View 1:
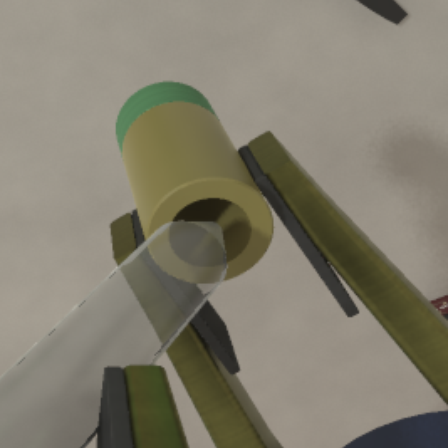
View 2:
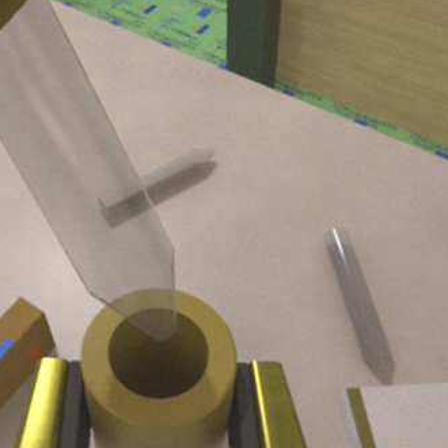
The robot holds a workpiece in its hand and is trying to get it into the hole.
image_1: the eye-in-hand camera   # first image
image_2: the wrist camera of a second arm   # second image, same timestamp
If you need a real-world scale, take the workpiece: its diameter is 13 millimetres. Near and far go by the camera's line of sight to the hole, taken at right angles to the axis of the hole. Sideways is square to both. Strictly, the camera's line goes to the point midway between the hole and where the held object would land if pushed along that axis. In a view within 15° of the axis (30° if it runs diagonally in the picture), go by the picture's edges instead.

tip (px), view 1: [212, 230]
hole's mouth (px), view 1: [209, 233]
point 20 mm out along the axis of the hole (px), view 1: [237, 298]
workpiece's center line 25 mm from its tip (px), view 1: [153, 293]
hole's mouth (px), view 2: [158, 351]
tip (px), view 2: [165, 332]
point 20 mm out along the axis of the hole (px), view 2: [157, 265]
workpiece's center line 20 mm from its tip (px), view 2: [102, 215]
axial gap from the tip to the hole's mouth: 2 mm
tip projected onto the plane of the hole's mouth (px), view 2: [165, 341]
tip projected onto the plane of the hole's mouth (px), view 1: [210, 223]
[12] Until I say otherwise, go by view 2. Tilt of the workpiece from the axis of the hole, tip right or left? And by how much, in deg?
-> 24° right
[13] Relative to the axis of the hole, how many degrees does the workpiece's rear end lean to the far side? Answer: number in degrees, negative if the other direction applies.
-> +22
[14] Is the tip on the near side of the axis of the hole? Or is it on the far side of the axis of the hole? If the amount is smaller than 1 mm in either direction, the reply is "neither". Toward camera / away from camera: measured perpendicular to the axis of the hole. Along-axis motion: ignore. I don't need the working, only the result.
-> far side
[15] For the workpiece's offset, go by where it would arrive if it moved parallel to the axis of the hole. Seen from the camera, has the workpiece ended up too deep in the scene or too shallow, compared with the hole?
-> Too deep
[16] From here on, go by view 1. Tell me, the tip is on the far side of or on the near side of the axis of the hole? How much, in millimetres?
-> 2 mm to the near side
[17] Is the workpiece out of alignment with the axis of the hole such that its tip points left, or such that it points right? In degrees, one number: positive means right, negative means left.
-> +28
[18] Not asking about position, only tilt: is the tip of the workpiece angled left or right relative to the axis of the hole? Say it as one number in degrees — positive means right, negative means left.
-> +28
